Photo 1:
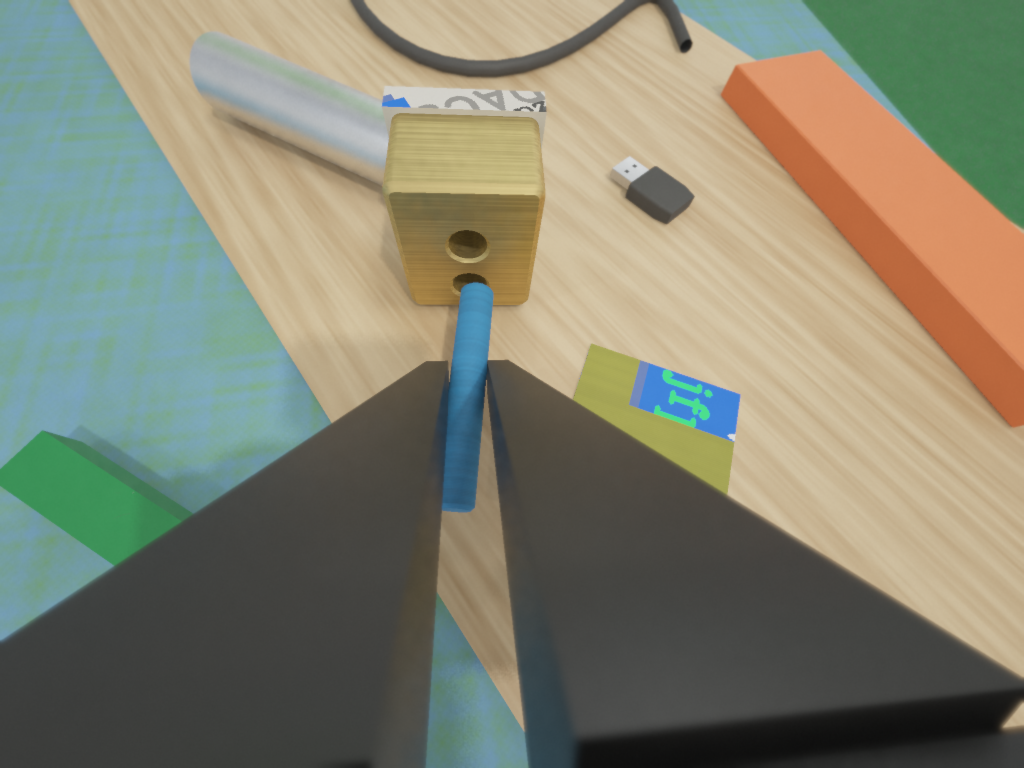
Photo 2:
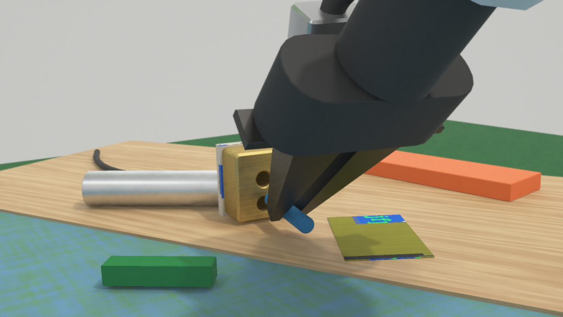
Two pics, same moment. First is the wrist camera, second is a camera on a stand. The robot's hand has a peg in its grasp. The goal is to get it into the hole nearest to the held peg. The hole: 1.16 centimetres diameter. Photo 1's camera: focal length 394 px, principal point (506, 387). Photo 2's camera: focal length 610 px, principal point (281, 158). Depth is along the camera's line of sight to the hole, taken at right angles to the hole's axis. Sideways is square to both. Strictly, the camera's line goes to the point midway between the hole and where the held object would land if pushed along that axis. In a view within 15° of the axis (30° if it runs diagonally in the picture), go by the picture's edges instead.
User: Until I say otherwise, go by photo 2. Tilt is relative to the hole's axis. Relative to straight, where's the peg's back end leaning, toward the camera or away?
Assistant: It's leaning toward the camera.
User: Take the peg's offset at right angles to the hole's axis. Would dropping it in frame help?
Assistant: Yes
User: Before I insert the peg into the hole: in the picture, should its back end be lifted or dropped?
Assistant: Lifted
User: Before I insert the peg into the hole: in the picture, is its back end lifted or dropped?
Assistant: Dropped
